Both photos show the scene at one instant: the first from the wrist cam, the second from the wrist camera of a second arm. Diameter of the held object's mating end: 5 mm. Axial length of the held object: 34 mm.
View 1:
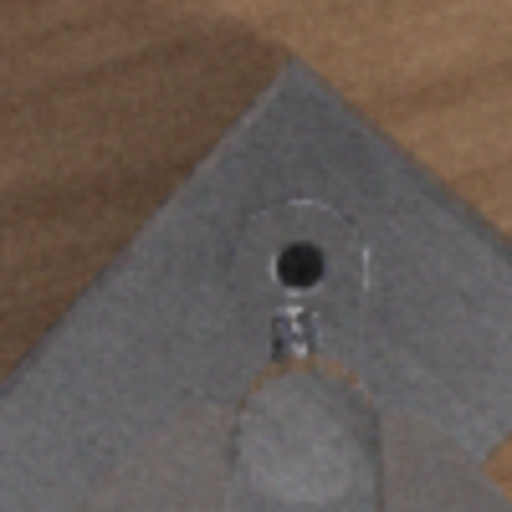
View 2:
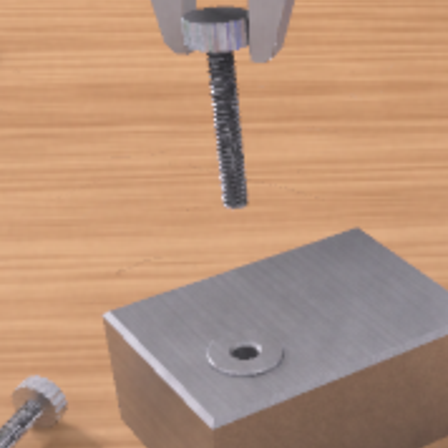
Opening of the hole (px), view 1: (299, 268)
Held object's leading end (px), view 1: (293, 329)
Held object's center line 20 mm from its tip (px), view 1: (301, 388)
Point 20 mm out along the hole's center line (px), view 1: (297, 298)
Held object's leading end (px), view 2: (235, 204)
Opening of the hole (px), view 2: (245, 350)
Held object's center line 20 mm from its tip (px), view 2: (224, 97)
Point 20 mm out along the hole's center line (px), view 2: (238, 265)
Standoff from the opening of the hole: 32.4 mm
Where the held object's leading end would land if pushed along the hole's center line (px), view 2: (247, 348)
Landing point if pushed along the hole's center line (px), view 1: (297, 276)

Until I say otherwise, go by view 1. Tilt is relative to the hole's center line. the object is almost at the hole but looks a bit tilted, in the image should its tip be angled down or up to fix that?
its tip should be angled down.

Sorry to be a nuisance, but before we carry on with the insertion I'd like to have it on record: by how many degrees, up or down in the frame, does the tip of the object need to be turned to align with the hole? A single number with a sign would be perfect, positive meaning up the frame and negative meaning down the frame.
-4°

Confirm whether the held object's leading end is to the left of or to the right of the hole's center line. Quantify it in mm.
0.2 mm left

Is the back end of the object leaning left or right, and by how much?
Right, 3°
